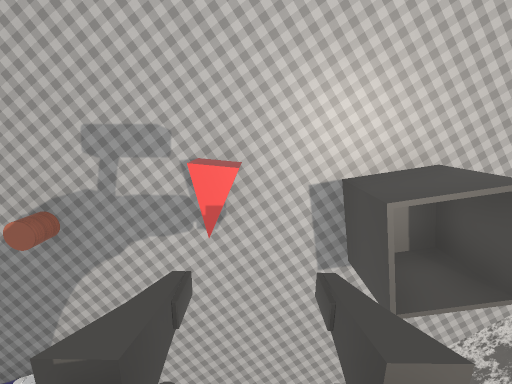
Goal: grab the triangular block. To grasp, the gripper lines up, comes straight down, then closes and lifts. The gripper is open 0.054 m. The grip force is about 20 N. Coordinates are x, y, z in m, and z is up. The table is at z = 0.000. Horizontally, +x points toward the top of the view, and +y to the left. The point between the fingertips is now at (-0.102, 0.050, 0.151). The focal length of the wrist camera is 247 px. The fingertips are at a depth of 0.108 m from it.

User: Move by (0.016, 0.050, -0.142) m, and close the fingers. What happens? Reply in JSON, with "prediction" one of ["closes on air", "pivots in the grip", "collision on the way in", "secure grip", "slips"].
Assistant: {"prediction": "collision on the way in"}

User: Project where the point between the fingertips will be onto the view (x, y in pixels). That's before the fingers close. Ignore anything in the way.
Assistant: (204, 183)

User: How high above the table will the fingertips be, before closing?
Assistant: 0.009 m

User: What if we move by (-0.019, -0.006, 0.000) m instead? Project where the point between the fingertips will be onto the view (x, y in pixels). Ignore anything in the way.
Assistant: (267, 319)

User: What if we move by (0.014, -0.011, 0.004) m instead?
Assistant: (281, 258)
